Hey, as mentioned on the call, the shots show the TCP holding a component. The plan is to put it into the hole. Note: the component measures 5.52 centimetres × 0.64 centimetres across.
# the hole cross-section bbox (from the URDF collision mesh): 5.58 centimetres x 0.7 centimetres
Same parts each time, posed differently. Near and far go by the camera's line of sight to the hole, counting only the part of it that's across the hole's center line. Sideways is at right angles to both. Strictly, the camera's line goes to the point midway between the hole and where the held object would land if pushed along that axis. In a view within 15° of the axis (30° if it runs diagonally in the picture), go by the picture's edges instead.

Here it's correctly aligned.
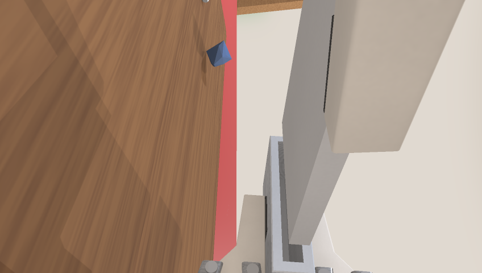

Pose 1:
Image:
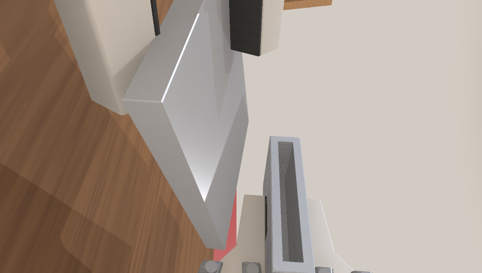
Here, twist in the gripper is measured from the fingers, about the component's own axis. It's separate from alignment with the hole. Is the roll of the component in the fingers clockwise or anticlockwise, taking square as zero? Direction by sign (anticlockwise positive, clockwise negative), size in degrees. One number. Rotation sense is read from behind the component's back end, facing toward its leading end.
+29.5

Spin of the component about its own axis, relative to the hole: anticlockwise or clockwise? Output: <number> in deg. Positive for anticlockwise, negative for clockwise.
-6.0

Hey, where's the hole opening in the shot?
[288, 192]

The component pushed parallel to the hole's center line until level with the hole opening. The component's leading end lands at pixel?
[230, 187]

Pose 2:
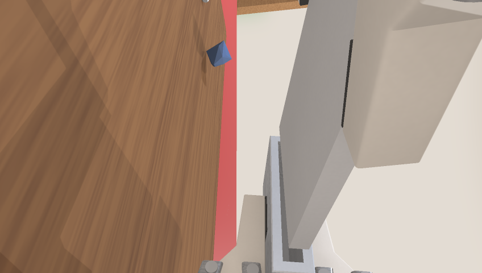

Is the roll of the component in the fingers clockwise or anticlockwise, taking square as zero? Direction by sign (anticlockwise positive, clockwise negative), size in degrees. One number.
-2.2

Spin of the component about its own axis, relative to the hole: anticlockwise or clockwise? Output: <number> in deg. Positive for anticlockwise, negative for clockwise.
+1.3

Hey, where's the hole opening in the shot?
[288, 192]

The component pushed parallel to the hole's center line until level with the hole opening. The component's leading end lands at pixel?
[288, 191]

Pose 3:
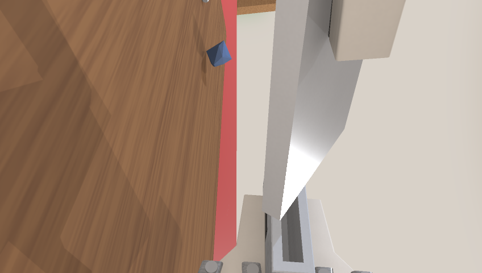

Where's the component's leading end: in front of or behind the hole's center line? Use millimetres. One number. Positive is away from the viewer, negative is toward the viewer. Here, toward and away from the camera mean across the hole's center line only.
+2.7

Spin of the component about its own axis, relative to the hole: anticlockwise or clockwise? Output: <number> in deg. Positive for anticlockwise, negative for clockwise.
-31.6

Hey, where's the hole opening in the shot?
[288, 192]

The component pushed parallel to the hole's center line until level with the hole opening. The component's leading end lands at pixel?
[301, 190]

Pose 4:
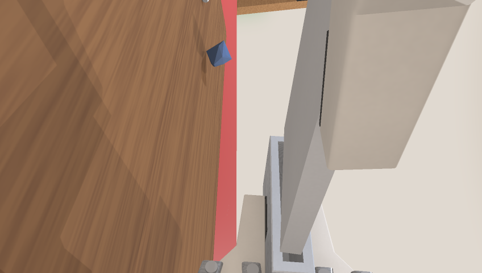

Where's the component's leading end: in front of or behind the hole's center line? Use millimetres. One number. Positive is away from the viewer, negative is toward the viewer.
-2.6

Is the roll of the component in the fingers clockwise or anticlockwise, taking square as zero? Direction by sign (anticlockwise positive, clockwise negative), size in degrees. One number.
-3.9

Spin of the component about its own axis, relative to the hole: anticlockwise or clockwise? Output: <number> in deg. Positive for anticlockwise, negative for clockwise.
-3.9

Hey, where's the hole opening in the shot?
[288, 192]

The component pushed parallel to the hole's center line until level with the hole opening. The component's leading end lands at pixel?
[286, 197]

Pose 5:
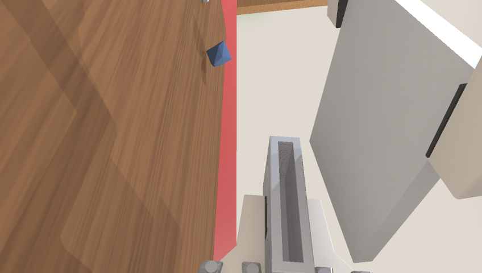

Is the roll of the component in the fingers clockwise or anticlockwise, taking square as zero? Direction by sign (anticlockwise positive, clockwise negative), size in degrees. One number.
0.0

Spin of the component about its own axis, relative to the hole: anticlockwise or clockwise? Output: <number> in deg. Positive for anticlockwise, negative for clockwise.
+9.2

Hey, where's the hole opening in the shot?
[288, 192]

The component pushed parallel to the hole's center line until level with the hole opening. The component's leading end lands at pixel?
[333, 195]

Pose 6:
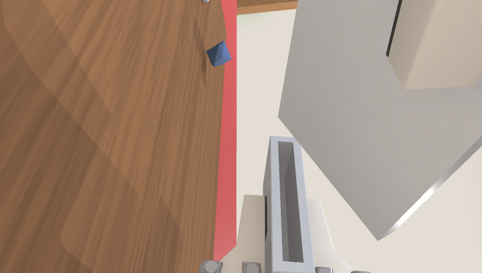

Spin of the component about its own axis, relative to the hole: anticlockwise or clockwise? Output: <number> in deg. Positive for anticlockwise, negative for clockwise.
+30.7

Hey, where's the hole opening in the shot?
[288, 192]

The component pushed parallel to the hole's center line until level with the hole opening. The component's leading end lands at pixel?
[315, 199]

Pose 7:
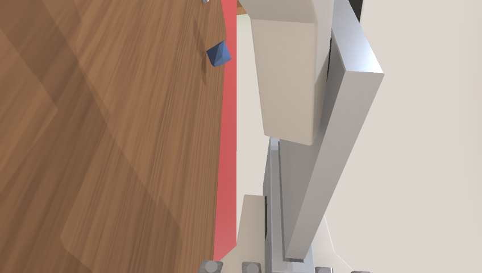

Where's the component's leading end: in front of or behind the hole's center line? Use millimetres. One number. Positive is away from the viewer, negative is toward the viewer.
-0.2

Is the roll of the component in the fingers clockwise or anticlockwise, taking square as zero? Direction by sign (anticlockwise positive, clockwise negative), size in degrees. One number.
+21.7

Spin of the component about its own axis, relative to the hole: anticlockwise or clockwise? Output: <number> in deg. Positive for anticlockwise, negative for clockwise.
0.0

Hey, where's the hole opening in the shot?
[288, 192]

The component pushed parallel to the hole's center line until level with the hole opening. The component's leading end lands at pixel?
[289, 192]
